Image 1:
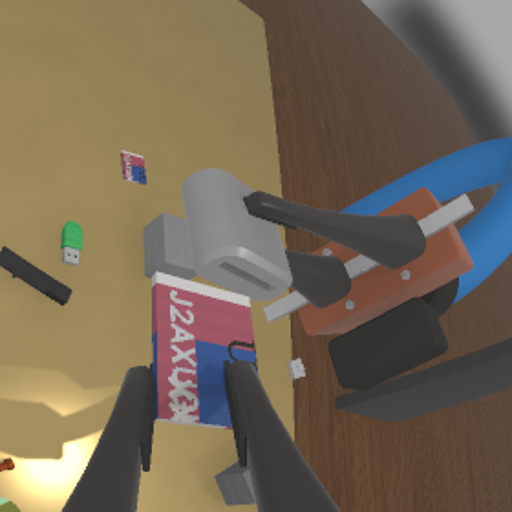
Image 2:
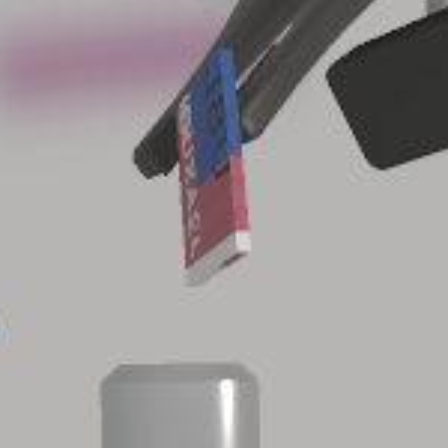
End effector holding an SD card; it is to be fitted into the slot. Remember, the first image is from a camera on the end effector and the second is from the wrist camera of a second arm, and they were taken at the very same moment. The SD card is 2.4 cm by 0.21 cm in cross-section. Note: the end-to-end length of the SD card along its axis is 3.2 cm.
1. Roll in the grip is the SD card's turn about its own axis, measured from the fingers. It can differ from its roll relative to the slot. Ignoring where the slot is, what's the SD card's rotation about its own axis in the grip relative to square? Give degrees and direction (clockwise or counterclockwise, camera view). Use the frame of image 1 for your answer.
30.9° clockwise
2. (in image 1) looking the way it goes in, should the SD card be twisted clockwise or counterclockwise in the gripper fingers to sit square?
counterclockwise
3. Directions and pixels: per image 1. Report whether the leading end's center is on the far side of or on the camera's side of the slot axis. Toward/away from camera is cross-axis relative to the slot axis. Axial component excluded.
camera's side
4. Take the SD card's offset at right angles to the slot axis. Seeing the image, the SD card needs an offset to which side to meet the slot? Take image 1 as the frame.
The right
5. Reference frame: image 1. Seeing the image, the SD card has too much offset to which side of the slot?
The left
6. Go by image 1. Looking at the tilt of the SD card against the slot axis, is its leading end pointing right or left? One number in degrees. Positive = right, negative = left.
5.0
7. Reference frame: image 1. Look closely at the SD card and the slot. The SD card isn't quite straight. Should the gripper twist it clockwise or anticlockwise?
clockwise
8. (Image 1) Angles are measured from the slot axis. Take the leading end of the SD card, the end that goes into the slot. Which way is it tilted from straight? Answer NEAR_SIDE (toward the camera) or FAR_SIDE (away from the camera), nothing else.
FAR_SIDE
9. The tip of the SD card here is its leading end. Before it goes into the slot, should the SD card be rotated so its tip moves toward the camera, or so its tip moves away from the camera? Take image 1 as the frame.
It should be rotated so its tip moves toward the camera.
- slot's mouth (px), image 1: (249, 277)
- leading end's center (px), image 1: (202, 286)
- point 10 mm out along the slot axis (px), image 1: (256, 308)
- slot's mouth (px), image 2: (189, 366)
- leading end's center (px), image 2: (216, 271)
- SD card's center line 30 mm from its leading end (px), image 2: (202, 92)
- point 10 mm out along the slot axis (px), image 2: (188, 281)
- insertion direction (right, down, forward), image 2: [0.02, 1.00, -0.06]
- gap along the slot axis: 15 mm
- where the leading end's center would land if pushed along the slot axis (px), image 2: (218, 369)
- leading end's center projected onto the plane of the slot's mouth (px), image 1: (193, 232)
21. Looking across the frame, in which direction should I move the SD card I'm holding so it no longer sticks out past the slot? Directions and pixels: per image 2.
To the left.
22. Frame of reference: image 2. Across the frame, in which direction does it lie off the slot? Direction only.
right
